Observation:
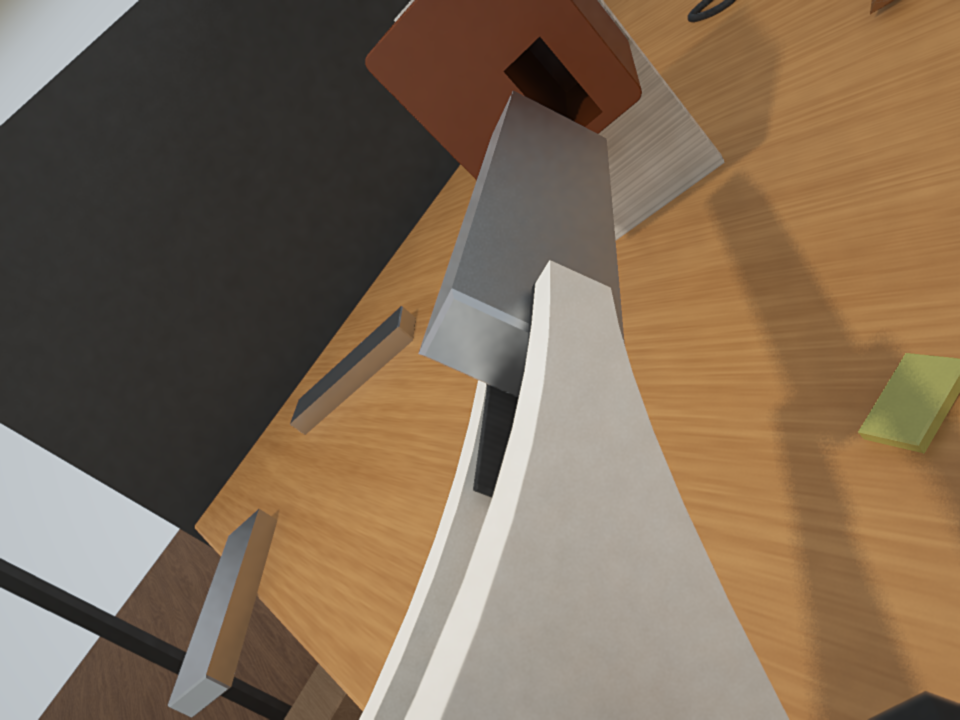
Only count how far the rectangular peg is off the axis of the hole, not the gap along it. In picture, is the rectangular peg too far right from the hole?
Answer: No
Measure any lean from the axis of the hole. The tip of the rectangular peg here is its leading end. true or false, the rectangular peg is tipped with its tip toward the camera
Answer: false
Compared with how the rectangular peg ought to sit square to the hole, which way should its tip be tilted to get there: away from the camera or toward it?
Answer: Toward it
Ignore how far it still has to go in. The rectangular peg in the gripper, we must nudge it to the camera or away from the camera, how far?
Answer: To the camera, 1.6 mm.
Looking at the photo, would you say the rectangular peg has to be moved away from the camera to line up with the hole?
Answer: No
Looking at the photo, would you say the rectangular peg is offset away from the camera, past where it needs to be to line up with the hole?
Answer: Yes
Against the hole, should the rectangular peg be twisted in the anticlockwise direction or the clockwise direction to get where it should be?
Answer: clockwise
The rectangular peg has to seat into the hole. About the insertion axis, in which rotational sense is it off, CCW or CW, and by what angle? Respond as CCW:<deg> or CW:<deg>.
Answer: CCW:21.7
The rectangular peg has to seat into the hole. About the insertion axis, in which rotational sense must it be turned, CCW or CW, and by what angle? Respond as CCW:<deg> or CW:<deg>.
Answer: CW:21.7
